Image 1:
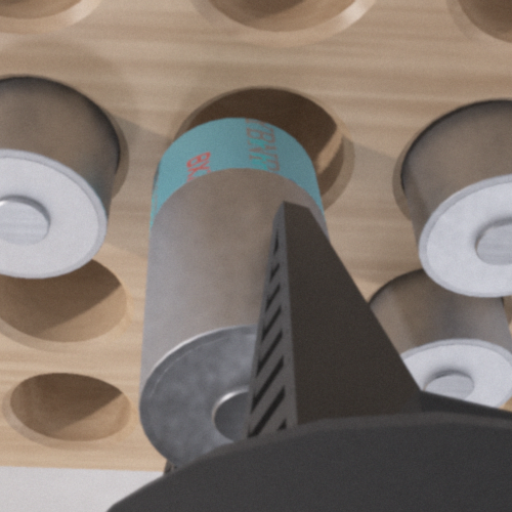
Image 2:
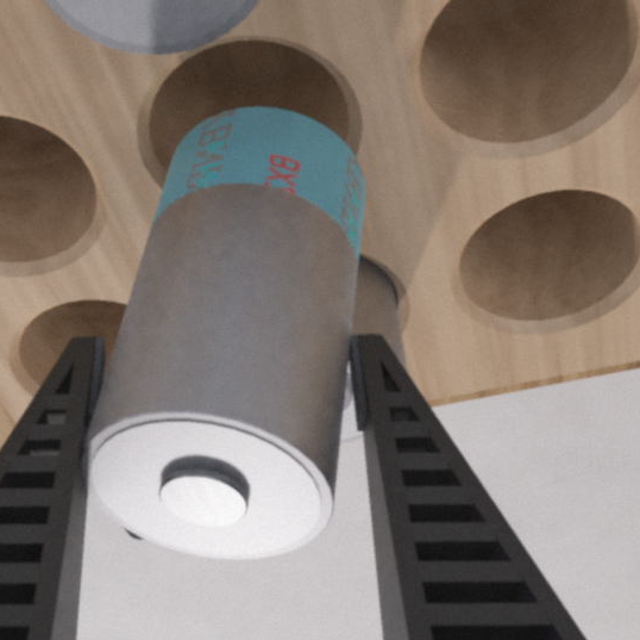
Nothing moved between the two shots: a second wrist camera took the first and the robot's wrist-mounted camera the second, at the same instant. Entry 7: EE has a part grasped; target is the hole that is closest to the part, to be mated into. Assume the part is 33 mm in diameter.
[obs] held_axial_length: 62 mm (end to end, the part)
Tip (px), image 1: x=234, y=191
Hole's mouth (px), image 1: x=262, y=163
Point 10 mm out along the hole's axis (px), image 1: x=263, y=195
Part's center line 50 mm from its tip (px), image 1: x=247, y=360
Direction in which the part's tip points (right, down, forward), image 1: [-0.03, -0.61, 0.80]
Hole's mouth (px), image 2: x=249, y=136
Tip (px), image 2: x=266, y=187
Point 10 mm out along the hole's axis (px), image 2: x=250, y=172
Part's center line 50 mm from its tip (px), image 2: x=218, y=425
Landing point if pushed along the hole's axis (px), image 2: x=264, y=159
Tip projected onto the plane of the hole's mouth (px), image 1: x=234, y=167
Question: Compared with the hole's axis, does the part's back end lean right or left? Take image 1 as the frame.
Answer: Right
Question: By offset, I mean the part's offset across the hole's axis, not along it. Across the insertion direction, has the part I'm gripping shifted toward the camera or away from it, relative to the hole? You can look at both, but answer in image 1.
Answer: It has shifted away from the camera.
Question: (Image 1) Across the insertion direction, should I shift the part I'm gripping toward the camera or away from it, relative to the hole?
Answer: I should shift it toward the camera.
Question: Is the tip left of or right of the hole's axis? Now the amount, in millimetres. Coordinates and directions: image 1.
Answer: Left, 5.7 mm
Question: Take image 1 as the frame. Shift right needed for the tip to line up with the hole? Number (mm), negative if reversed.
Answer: 5.7
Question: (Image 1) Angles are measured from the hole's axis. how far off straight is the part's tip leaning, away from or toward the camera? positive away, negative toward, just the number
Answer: +9°
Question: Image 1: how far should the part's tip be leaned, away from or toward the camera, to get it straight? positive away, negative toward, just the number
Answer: -9°
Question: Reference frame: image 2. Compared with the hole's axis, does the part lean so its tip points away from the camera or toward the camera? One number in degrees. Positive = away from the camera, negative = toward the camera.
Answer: 0
